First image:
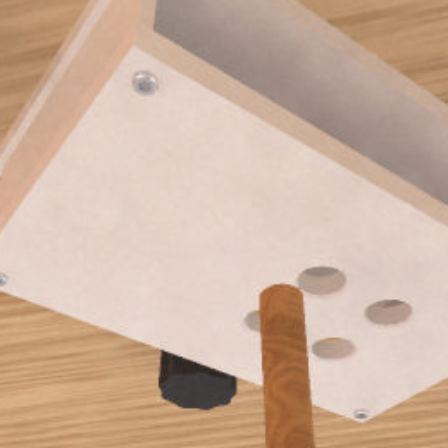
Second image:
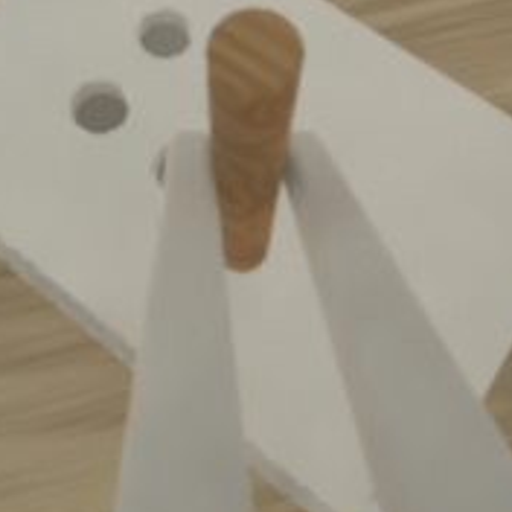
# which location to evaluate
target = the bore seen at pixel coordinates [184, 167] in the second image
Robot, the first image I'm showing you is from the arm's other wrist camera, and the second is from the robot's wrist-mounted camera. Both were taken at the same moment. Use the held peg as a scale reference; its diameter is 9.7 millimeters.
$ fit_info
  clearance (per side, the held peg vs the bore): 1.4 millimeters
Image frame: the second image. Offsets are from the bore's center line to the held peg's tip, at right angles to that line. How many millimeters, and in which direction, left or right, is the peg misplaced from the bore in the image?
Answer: 13.0 mm, right
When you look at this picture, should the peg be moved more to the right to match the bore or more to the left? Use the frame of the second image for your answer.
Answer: left
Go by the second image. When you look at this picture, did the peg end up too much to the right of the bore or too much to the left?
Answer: right
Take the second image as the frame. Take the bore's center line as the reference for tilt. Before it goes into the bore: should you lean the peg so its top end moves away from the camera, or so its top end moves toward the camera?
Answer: away
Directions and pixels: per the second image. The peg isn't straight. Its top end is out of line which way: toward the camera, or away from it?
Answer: toward
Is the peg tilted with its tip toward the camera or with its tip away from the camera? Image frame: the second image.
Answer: It's tilted 2.0° with its tip away from the camera.
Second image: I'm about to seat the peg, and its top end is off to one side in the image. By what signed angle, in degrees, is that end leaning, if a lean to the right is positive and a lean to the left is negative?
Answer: -3.0°
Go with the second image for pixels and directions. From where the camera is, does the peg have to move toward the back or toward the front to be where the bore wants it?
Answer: back
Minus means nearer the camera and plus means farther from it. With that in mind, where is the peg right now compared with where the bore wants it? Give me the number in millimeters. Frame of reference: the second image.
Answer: -19.7 mm
